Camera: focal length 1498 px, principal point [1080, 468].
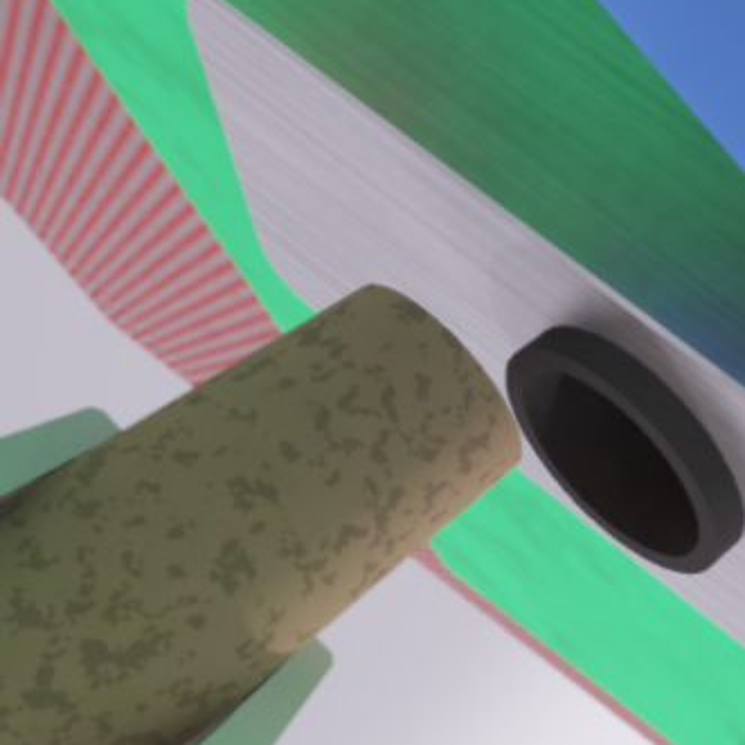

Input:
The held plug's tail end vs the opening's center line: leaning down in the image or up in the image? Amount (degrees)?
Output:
0°
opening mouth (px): [609, 466]
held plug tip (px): [438, 379]
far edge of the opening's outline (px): [572, 488]
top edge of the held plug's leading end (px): [359, 290]
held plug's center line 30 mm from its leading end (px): [62, 649]
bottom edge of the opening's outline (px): [687, 554]
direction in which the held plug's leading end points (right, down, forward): [0.56, -0.61, 0.57]
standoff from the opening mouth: 7 mm
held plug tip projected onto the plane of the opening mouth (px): [507, 330]
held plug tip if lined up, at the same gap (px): [547, 517]
